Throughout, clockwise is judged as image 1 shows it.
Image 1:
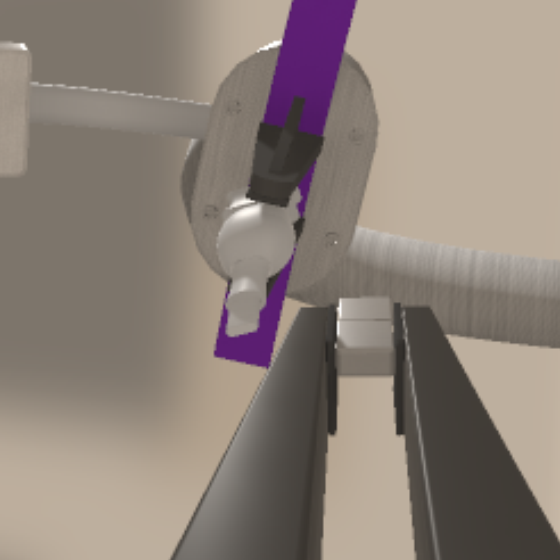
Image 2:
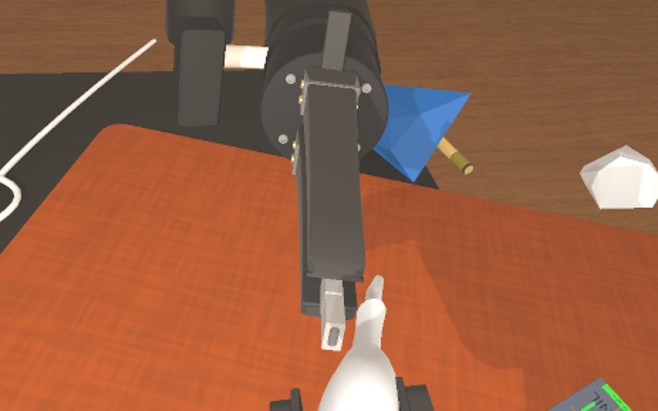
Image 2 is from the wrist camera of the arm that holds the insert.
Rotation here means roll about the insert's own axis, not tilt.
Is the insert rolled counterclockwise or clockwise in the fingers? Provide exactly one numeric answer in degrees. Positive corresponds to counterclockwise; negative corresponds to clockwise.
+30

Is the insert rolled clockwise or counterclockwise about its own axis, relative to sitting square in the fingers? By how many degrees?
counterclockwise, 30°
